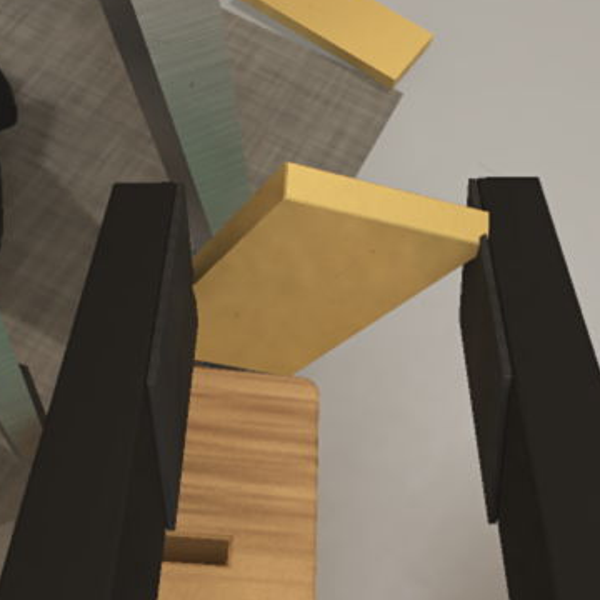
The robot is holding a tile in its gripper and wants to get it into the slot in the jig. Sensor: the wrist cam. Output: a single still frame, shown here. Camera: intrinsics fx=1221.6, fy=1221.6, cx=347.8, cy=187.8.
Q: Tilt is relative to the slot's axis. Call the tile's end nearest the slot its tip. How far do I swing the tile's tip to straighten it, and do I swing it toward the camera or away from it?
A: 9.5°, toward the camera
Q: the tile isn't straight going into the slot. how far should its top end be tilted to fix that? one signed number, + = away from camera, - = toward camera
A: +9.5°
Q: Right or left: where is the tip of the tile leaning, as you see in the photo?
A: left
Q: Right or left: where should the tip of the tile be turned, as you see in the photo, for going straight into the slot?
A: right
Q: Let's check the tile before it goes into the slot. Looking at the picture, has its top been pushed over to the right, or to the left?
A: Right
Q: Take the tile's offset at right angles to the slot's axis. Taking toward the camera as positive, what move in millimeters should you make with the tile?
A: -1.1 mm
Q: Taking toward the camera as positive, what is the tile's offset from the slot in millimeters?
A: 1.1 mm
